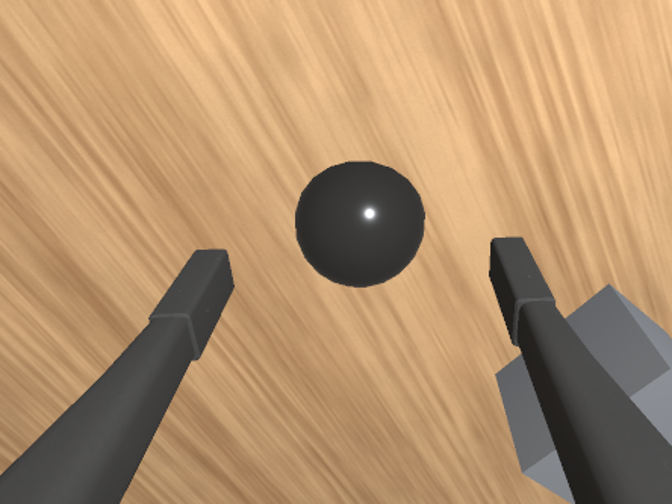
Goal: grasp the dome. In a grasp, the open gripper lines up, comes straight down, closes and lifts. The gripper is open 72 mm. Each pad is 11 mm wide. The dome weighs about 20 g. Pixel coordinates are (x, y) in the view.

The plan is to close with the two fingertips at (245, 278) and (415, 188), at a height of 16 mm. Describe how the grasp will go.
It slips out of the fingers as they lift.
